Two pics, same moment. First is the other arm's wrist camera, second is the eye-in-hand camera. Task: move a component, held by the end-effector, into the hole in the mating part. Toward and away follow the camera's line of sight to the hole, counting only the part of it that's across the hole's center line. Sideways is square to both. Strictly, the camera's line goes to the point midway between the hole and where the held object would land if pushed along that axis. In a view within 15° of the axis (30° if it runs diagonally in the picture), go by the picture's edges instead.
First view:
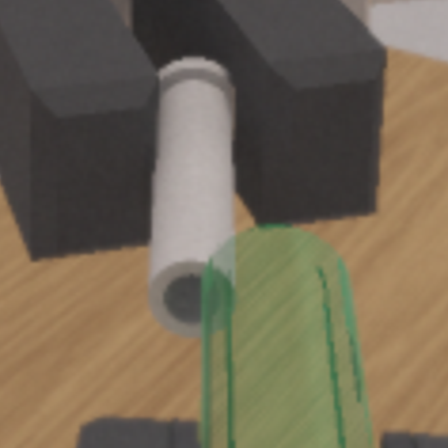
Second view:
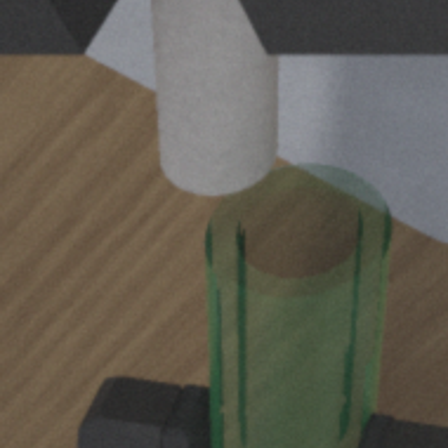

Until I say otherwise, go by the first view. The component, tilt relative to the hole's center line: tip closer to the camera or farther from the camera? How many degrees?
0.0°

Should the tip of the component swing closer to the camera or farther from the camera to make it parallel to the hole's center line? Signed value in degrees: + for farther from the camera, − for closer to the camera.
0.0

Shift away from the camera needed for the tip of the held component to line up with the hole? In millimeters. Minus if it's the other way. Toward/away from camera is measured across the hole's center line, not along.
-2.8

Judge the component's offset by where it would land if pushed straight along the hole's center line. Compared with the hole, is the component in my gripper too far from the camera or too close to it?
It's too far from the camera.
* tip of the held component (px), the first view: (192, 299)
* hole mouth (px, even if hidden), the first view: (275, 287)
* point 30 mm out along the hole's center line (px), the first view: (263, 105)
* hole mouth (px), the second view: (300, 229)
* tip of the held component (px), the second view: (219, 152)
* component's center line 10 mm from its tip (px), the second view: (217, 60)
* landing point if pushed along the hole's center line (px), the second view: (220, 174)
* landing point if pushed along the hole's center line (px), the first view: (191, 318)
